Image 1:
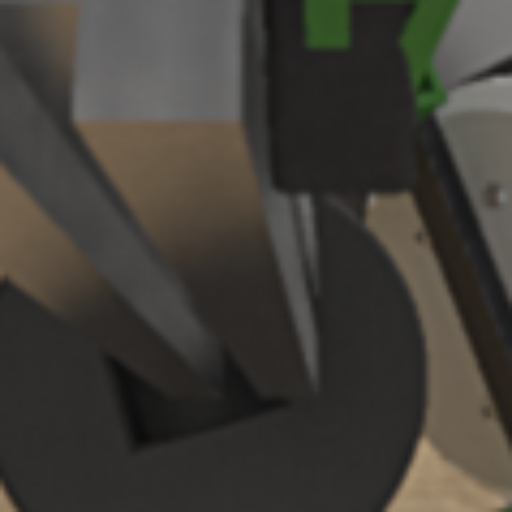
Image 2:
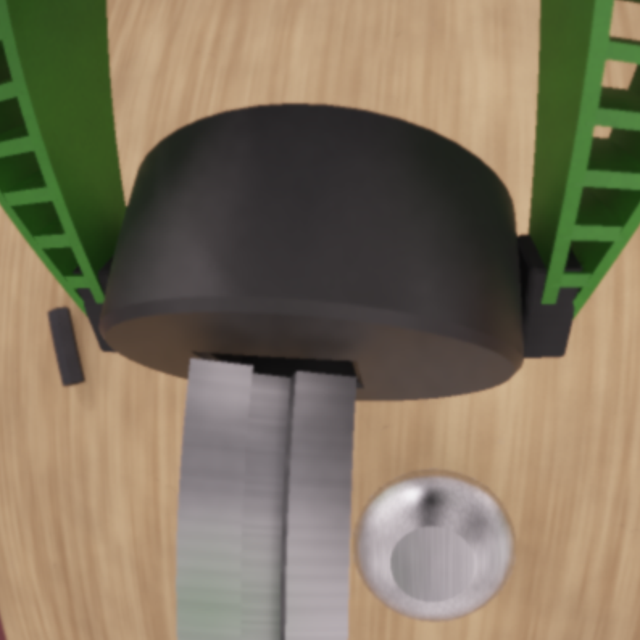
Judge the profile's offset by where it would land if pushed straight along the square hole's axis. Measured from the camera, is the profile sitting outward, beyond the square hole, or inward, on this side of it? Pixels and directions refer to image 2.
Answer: Inward

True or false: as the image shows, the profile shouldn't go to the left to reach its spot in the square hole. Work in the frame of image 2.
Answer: True

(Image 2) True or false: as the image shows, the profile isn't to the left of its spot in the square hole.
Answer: False
